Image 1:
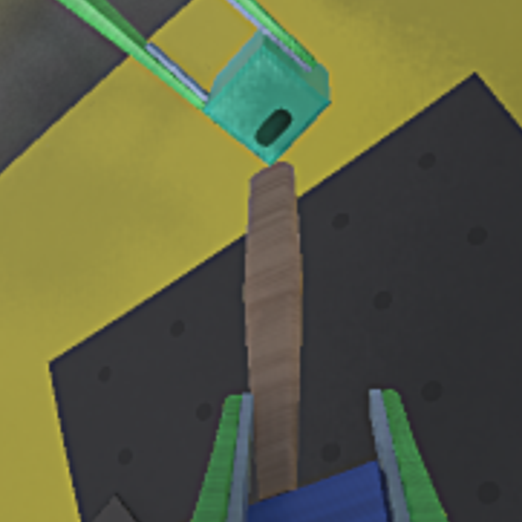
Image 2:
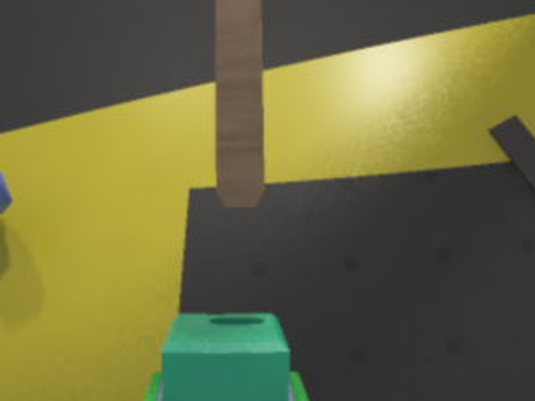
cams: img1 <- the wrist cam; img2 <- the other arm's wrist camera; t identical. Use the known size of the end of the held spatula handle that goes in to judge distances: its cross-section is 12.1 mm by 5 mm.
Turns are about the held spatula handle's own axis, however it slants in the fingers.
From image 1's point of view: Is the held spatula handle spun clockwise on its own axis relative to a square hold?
no
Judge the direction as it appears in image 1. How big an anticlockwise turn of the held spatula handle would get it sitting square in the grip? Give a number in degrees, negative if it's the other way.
-24.5
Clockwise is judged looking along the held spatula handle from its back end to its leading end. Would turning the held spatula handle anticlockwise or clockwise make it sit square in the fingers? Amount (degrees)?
24.5° clockwise
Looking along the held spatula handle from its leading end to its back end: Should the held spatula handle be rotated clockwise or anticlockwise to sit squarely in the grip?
anticlockwise
